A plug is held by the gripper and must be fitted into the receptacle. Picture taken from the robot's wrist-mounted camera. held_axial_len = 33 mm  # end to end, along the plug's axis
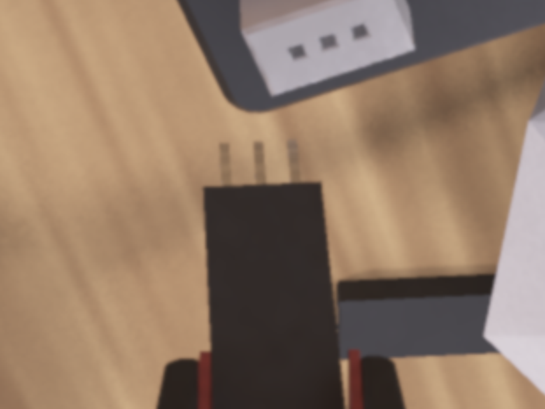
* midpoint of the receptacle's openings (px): [328, 42]
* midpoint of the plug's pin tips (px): [258, 145]
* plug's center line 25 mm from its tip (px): [277, 402]
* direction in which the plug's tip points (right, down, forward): [-0.03, -0.64, 0.77]
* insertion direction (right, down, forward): [0.00, -0.56, 0.83]
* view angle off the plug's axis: 43°
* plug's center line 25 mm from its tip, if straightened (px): [264, 376]
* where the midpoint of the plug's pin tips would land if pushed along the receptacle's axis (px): [256, 87]
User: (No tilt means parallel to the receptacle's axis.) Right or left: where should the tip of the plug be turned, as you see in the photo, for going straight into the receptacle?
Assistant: right
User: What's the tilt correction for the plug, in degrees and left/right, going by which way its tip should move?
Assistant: 2° right
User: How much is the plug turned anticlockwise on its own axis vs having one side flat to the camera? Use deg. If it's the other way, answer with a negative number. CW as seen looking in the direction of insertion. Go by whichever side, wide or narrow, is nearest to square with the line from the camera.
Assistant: -2
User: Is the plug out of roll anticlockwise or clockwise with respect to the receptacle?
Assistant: clockwise
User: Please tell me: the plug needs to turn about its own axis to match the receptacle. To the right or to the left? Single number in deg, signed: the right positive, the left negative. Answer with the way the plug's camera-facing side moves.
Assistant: -20
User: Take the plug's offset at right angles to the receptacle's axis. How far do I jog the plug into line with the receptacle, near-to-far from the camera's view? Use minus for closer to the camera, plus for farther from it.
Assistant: -3.8 mm
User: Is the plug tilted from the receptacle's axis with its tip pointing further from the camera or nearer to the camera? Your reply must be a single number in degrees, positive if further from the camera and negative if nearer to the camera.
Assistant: -6
